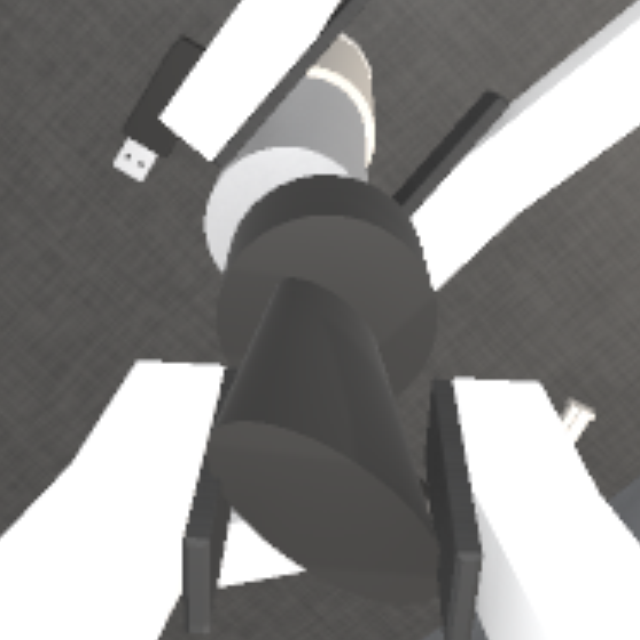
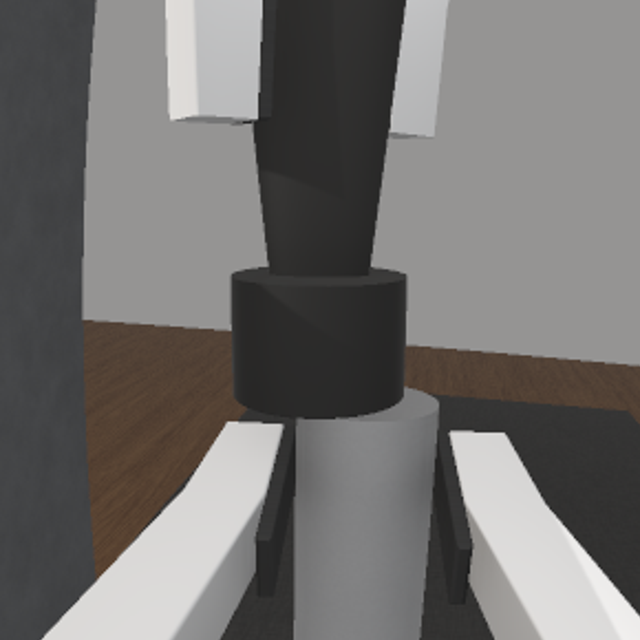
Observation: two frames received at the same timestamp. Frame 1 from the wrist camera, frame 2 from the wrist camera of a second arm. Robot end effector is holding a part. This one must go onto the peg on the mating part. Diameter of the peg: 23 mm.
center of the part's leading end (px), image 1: [326, 268]
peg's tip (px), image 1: [287, 226]
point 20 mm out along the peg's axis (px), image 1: [278, 274]
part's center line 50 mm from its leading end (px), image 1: [328, 434]
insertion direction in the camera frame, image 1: [0.04, -0.36, 0.93]
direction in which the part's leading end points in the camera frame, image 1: [0.02, -0.36, 0.93]
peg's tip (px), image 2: [368, 400]
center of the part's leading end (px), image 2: [318, 393]
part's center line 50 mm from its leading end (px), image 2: [321, 79]
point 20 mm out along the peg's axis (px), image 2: [373, 276]
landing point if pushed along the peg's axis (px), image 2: [318, 396]
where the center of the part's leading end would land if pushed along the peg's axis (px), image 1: [326, 267]
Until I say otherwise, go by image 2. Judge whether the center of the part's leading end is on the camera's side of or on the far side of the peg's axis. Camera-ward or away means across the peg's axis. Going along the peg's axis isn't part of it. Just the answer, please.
far side
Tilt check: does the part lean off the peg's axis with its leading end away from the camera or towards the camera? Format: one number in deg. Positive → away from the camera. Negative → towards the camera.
1
